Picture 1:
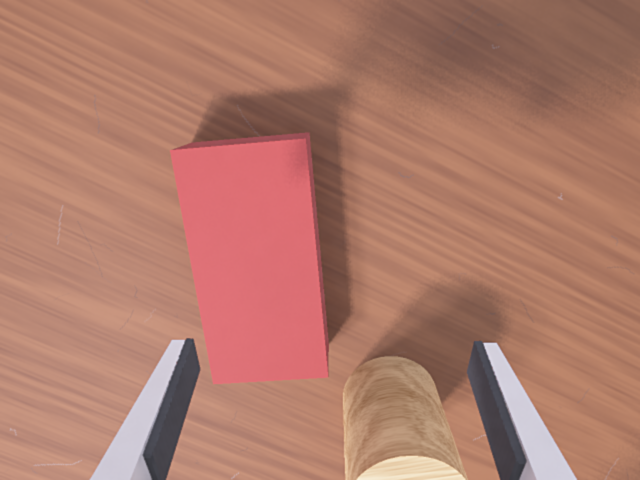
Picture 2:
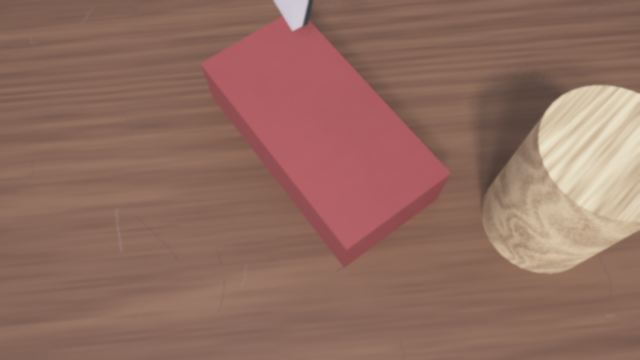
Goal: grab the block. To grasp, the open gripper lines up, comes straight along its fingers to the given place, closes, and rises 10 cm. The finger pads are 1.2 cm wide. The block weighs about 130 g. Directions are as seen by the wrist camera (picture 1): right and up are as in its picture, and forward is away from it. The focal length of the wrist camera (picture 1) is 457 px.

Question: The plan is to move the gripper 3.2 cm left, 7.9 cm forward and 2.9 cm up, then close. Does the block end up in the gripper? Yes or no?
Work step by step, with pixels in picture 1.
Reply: Open fingertips: (173, 242) and (338, 243)
Their height above the table: 0.8 cm
Way in: clear.
The fingers overlap it by 2.2 cm from their tips.
Width at the pads: 5.1 cm
Once gripped, the pads press on it head-on.
Weight: about 130 g
Center of mass: (260, 260)
The pads can hold that.
Answer: Yes

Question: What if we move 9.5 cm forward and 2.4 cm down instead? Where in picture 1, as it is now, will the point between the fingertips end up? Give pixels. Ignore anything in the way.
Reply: (327, 355)

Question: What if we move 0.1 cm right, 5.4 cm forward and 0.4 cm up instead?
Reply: (331, 310)
